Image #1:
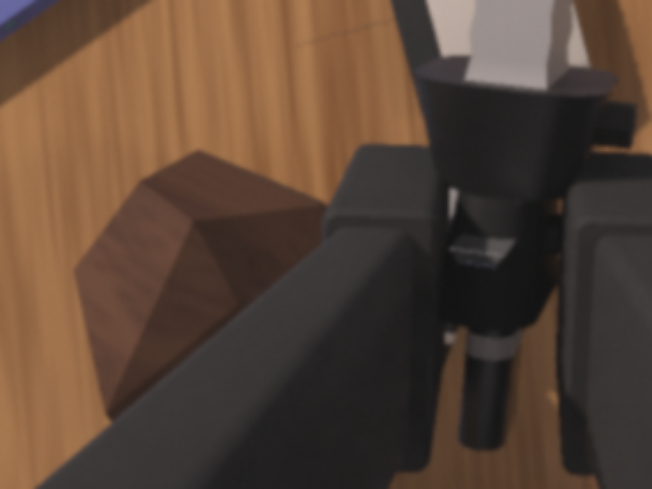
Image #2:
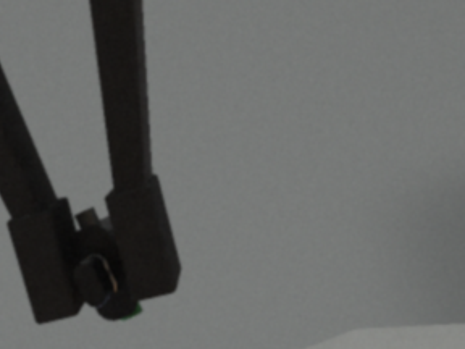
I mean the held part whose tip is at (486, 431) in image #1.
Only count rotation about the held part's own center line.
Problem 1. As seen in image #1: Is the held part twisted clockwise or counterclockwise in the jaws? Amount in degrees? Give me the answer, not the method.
10° clockwise
